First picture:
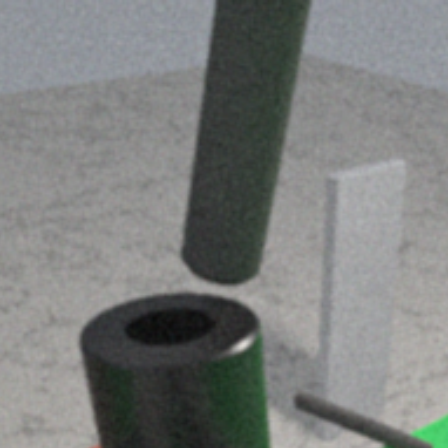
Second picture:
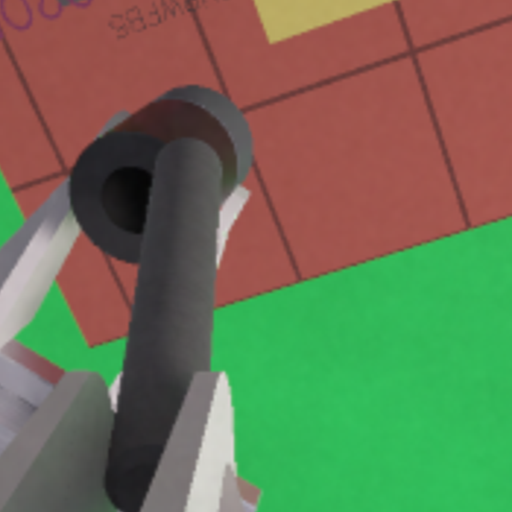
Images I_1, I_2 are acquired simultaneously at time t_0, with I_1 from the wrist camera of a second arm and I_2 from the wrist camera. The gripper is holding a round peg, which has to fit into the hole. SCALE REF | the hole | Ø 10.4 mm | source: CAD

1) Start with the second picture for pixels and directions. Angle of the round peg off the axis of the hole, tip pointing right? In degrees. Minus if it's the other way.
-12
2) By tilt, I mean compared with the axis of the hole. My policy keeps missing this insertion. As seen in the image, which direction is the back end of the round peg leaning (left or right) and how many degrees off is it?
Right, 12 degrees
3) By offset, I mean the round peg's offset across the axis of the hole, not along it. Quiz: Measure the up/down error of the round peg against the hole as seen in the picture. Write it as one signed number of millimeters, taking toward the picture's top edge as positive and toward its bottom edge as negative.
+6.1 mm
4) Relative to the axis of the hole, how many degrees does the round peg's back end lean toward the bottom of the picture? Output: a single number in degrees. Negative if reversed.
9
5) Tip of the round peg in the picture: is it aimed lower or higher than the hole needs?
higher
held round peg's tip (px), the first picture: (218, 272)
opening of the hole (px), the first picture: (169, 326)
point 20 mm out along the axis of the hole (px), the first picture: (144, 144)
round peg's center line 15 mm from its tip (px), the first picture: (239, 148)
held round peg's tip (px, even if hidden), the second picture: (188, 165)
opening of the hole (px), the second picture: (134, 200)
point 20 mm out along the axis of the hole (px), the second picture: (91, 238)
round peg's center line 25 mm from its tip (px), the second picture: (180, 241)
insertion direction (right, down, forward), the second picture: [0.12, -0.46, 0.88]
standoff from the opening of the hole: 2.3 mm
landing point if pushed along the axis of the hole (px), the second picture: (192, 162)
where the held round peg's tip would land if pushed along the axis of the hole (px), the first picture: (220, 290)
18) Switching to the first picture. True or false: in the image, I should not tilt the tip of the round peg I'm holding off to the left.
True
